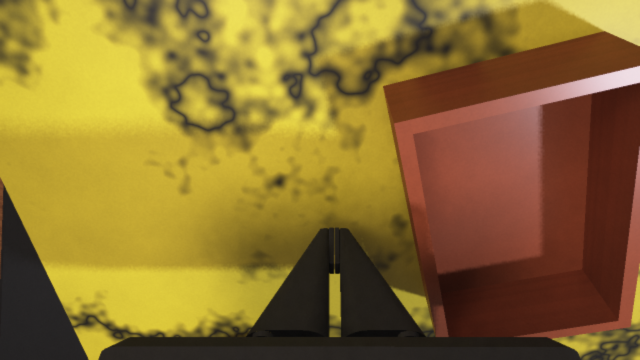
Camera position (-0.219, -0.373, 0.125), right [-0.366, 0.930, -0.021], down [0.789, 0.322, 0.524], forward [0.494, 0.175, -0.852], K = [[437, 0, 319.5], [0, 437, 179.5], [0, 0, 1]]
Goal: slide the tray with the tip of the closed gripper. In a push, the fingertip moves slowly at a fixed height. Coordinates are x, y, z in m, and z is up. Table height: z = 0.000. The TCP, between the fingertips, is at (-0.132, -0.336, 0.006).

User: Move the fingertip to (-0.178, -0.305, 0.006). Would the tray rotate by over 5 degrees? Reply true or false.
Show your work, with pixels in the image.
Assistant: The push goes from (334, 232) to (487, 153).
In the image, it goes mostly right.
The center of mass is at (508, 205). Projected to the push's height, it's at (504, 199).
The push's line passes above the center of mass.
Pushing right, above the center of mass, turns it clockwise.
Answer: true
